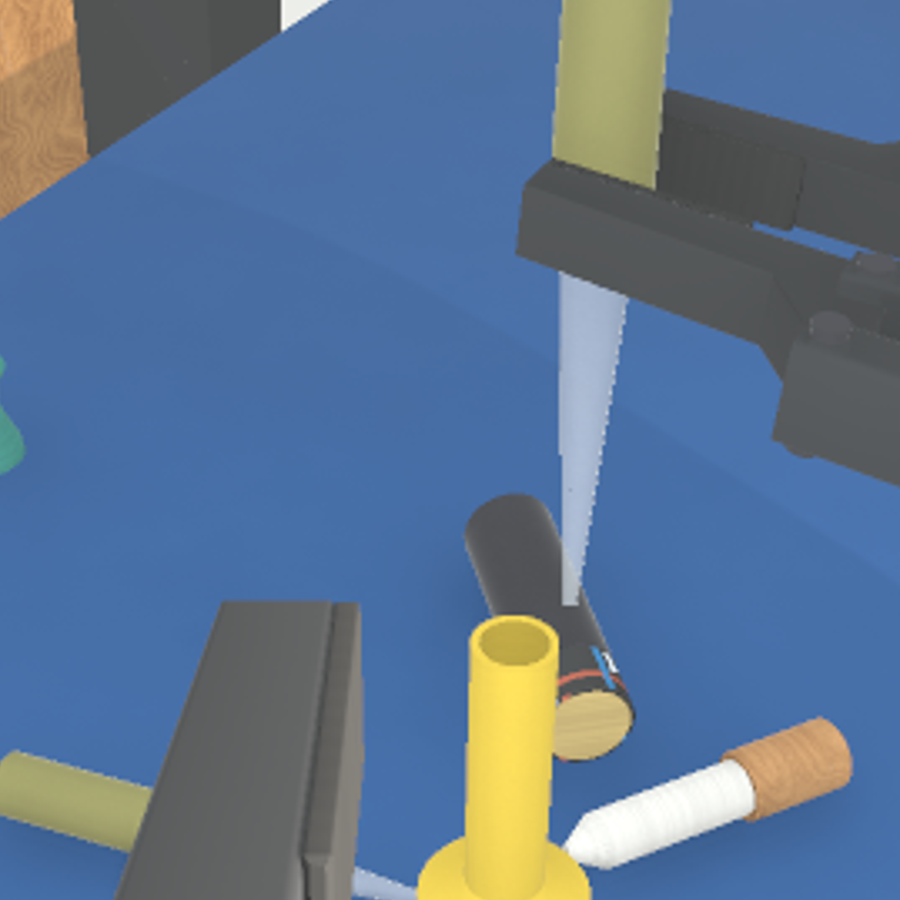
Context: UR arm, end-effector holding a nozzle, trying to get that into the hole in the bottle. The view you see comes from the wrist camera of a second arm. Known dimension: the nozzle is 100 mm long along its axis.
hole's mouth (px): (514, 643)
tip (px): (569, 604)
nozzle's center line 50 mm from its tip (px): (597, 247)
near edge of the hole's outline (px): (513, 666)
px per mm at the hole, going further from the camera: 4.4
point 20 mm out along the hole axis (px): (519, 533)
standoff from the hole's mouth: 10.7 mm
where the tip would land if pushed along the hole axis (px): (565, 661)
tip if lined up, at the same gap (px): (517, 585)
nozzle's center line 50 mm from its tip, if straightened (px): (589, 295)
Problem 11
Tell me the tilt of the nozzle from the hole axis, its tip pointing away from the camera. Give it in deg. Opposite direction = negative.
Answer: -20.7
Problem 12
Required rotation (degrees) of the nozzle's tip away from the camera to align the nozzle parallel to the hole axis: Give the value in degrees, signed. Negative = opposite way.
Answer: +20.7
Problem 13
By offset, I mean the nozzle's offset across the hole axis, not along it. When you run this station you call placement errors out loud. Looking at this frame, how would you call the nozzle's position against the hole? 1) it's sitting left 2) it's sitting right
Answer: 2
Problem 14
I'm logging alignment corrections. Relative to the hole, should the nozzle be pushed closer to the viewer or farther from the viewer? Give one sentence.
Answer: It should be pushed farther from the viewer.
